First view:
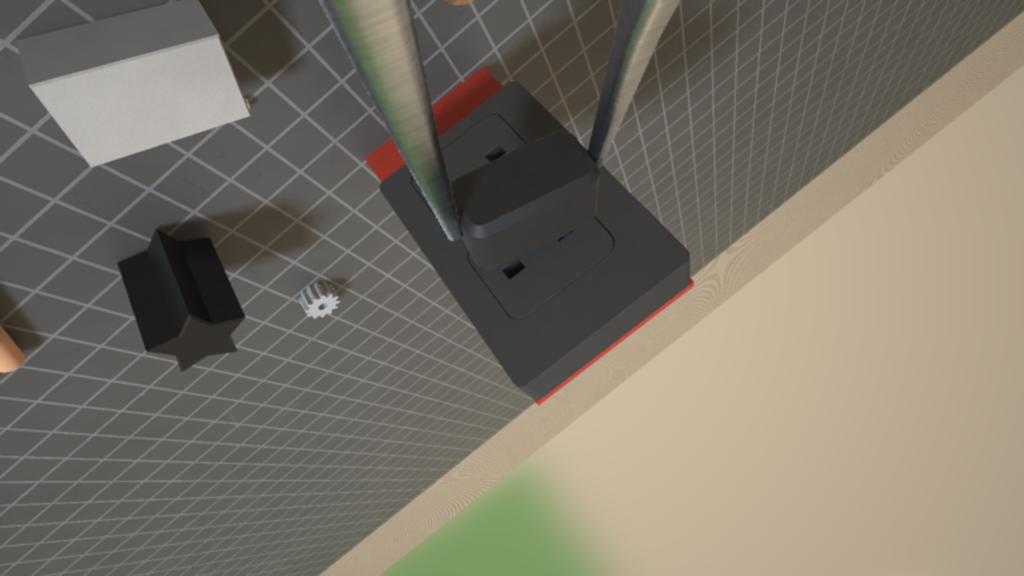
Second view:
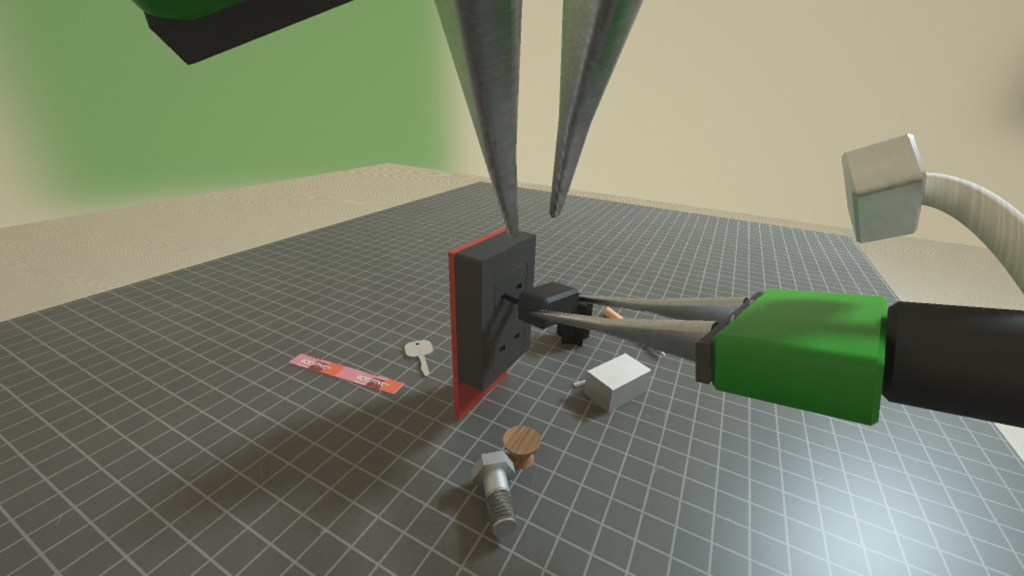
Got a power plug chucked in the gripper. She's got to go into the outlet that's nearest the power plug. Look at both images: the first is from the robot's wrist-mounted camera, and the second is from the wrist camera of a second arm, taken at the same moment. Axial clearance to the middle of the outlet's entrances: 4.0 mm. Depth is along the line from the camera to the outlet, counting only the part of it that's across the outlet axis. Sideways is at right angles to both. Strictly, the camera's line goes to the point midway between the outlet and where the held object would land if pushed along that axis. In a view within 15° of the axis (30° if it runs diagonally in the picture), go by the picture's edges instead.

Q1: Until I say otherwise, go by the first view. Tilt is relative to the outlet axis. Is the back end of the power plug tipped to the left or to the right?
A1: right
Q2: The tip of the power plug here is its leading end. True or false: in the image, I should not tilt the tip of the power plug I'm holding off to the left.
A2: True
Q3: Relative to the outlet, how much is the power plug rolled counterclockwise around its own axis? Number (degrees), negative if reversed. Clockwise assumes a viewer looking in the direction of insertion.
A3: -7
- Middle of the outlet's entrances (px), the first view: (538, 248)
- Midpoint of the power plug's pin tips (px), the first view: (530, 248)
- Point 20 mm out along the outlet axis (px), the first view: (523, 223)
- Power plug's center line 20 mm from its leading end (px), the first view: (526, 218)
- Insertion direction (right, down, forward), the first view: [0.28, 0.35, 0.89]
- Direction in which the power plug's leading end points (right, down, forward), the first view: [0.10, 0.42, 0.90]
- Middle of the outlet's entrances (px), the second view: (511, 292)
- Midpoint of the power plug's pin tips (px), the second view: (517, 292)
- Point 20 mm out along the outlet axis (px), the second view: (534, 299)
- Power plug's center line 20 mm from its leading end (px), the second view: (538, 300)
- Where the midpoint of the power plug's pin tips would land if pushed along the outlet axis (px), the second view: (513, 291)
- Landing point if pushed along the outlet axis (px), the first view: (533, 252)
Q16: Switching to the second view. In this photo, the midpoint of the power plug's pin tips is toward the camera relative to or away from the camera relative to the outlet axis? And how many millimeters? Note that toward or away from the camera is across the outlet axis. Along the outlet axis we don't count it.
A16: Away, 1.9 mm
